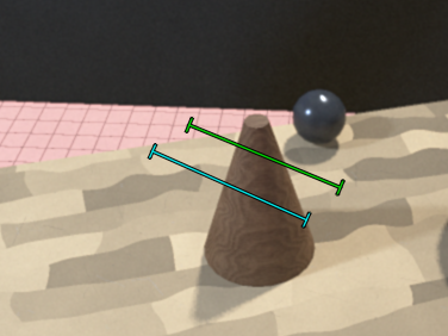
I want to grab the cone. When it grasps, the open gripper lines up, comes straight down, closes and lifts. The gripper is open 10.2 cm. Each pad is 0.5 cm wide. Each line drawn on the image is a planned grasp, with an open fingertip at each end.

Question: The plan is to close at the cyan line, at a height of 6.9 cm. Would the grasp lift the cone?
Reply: No
